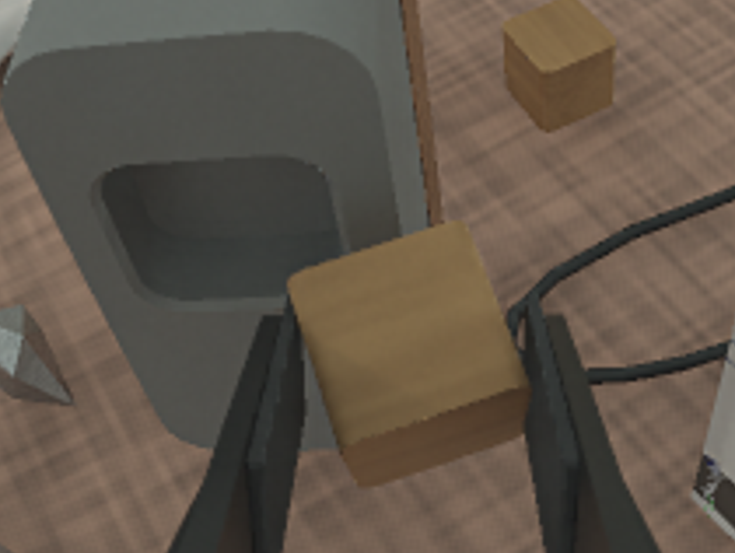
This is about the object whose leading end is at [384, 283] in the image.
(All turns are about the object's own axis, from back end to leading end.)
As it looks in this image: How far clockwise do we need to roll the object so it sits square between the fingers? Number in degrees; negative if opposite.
4
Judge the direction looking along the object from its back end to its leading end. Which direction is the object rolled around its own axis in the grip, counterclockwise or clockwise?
counterclockwise
